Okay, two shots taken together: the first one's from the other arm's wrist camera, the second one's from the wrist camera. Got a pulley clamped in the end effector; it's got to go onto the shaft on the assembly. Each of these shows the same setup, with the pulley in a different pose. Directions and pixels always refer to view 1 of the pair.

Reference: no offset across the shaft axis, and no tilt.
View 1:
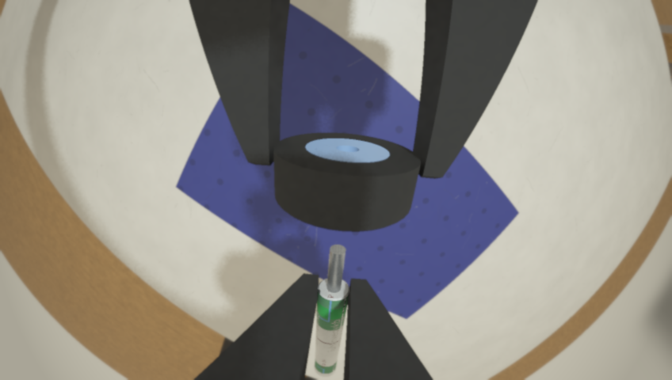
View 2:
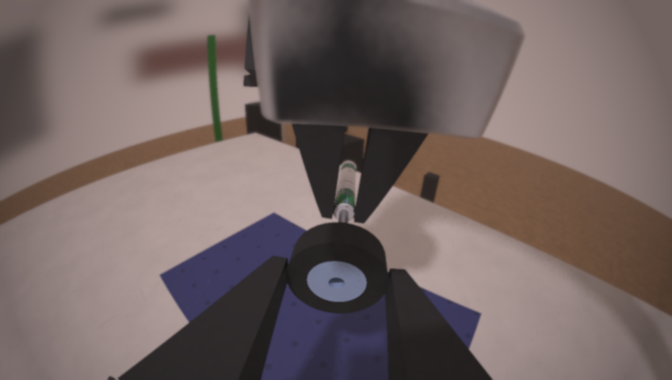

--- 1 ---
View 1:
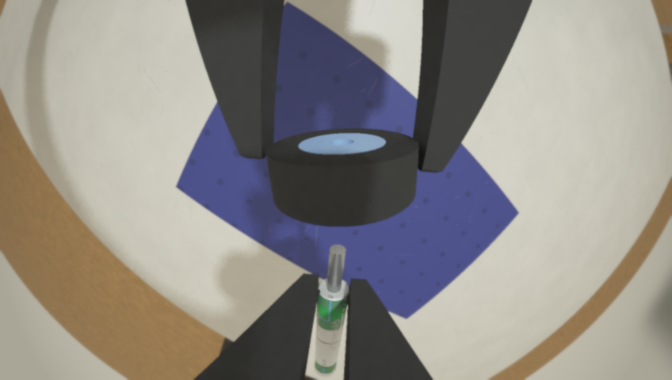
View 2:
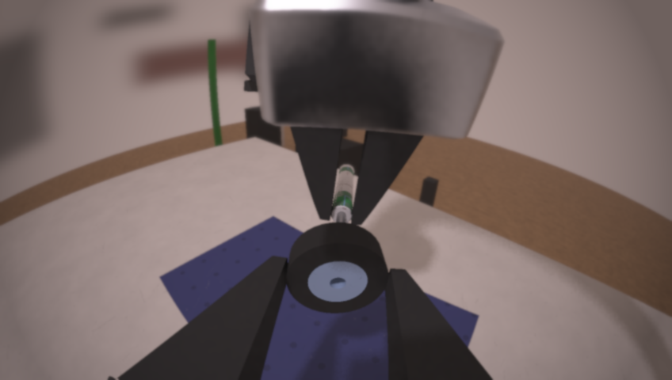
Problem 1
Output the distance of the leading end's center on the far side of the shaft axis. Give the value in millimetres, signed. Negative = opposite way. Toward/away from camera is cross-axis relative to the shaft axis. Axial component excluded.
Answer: -2
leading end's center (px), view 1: (344, 190)
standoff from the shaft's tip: 24 mm

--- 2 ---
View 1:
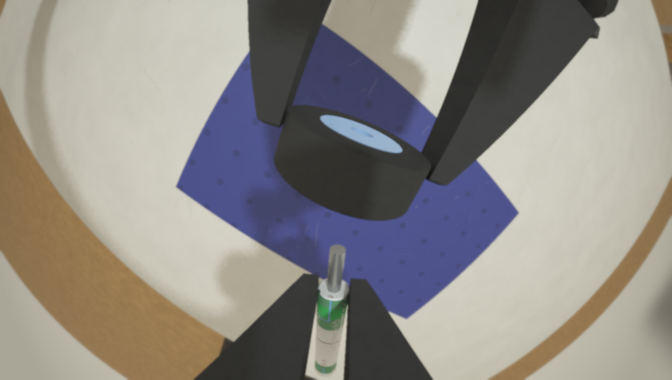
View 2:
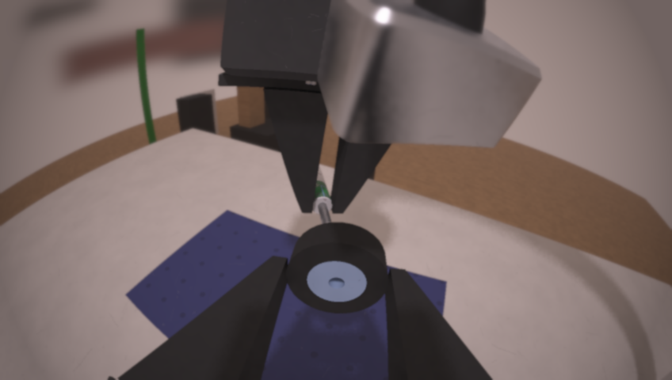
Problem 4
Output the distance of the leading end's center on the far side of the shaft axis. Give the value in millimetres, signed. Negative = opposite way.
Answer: -1
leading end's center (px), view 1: (343, 177)
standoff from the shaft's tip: 28 mm

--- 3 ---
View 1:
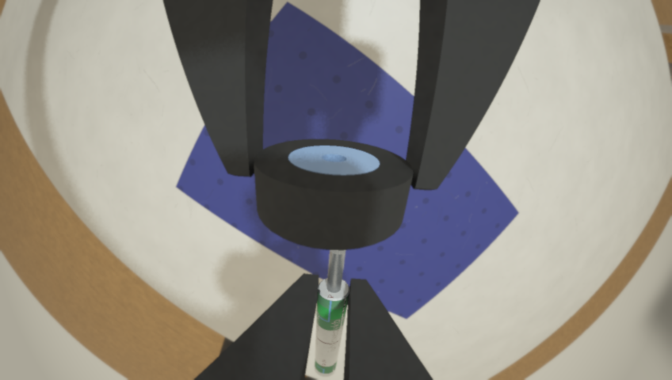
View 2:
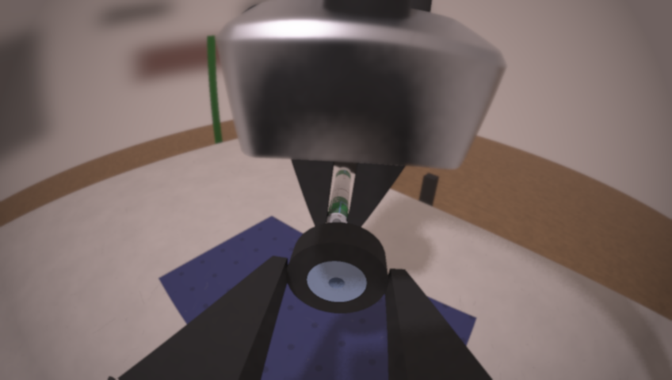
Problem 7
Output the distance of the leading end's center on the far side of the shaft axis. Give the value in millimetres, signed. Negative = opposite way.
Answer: -6
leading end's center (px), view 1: (330, 206)
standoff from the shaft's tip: 21 mm

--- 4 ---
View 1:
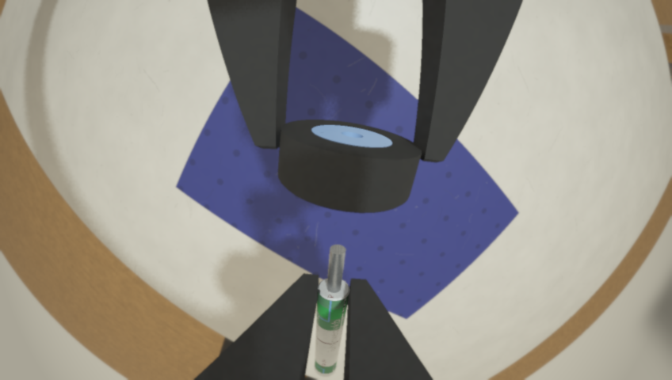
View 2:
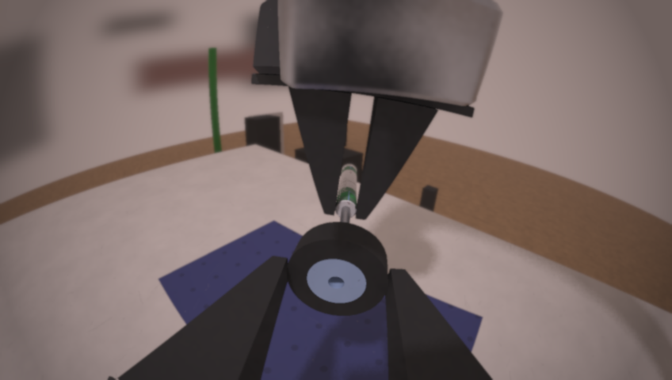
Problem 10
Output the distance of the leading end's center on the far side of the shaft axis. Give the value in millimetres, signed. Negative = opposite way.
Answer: 4
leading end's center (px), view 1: (344, 179)
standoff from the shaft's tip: 25 mm

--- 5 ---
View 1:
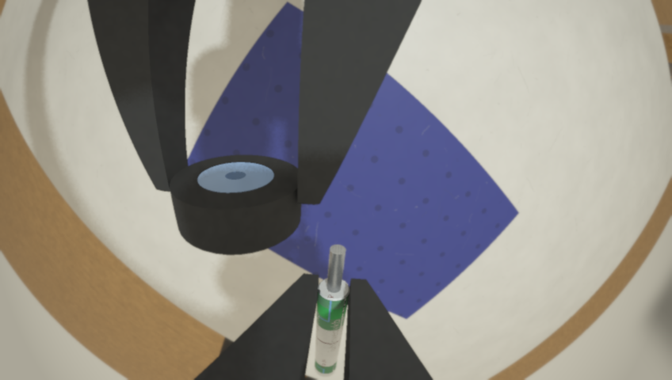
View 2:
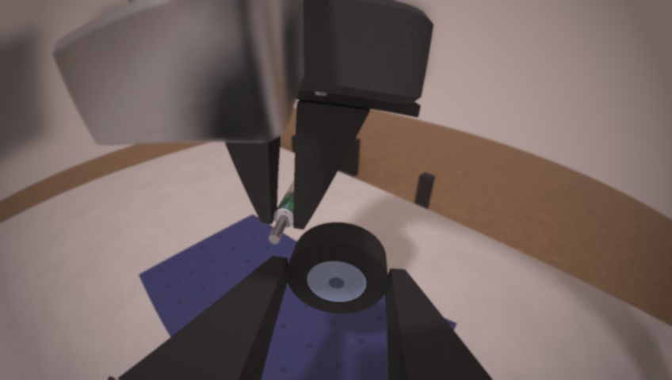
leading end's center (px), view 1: (238, 216)
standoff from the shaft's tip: 12 mm
